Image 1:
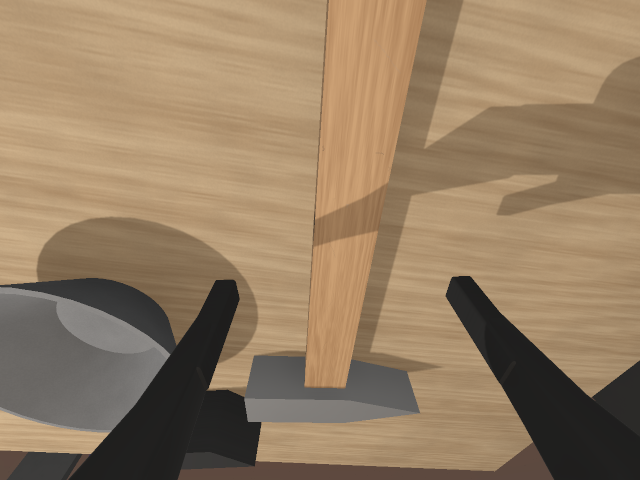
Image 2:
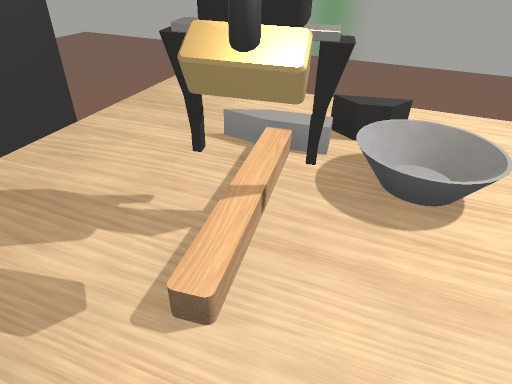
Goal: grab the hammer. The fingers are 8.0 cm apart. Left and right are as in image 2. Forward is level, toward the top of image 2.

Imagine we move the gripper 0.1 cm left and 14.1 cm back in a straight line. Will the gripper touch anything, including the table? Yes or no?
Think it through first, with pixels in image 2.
Path of the gripper's tip: (253, 155) to (249, 301)
Height above the table: 4.5 cm to 4.5 cm
Nothing is in the way.
Answer: No
